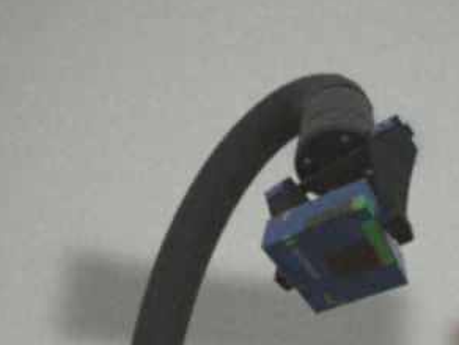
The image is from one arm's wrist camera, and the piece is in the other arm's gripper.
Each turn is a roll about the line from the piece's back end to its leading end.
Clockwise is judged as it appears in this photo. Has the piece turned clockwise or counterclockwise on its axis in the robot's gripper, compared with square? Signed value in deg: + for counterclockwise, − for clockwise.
-7.5
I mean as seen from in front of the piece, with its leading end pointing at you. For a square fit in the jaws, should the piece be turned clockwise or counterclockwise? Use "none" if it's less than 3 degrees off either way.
counterclockwise
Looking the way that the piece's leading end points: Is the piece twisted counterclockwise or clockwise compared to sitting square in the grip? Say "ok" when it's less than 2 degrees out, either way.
counterclockwise
